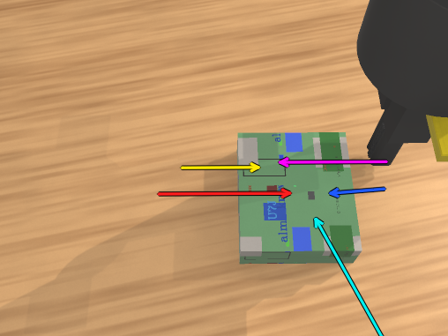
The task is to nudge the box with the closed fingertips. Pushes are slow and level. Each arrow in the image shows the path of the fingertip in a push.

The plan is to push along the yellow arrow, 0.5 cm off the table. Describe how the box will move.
It slides, and turns clockwise by about 15° (seen from above).
